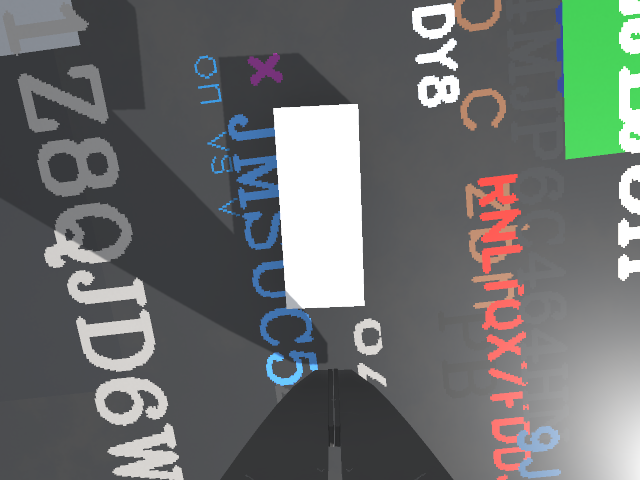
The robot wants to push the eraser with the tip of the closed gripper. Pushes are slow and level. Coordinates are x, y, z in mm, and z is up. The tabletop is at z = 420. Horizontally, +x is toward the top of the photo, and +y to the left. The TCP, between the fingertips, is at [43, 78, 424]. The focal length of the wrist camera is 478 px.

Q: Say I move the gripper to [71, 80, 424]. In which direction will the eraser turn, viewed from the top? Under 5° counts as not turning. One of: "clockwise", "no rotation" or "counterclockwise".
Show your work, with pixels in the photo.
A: The push goes from [333, 377] to [325, 285].
In the photo, it goes mostly up.
The center of mass is at [321, 207].
The push's line passes through the center of mass.
Pushing up, through the center of mass, slides it with almost no turn.
Answer: no rotation

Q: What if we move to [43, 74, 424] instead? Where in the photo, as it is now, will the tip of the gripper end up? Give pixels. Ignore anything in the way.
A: [346, 377]
